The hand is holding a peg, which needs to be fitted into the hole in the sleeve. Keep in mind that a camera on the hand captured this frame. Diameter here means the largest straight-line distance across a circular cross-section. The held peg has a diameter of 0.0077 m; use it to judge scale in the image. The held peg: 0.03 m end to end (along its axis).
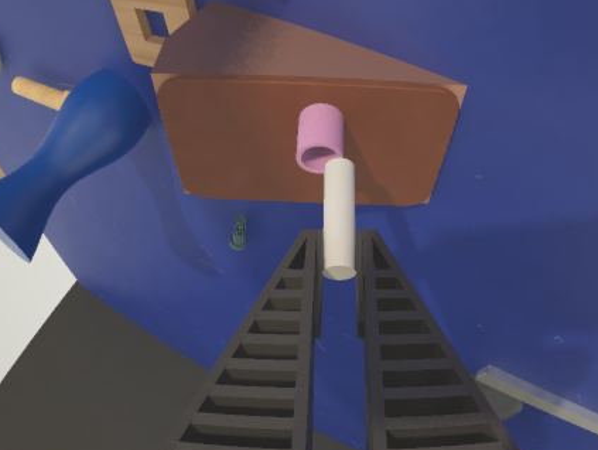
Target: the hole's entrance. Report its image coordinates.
(319, 158)
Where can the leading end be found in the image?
(339, 167)
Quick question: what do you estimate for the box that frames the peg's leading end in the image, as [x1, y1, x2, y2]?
[325, 158, 354, 175]
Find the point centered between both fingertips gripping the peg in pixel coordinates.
(339, 238)
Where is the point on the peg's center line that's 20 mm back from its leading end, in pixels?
(339, 233)
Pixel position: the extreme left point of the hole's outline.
(300, 158)
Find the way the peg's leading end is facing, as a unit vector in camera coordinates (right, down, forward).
[0.00, -0.81, 0.59]
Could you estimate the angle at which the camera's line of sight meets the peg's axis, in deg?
53
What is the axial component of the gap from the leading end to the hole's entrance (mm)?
2
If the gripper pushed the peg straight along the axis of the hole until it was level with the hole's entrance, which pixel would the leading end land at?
(339, 160)
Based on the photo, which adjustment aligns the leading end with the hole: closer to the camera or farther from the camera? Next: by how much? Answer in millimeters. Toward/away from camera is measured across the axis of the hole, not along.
0 mm
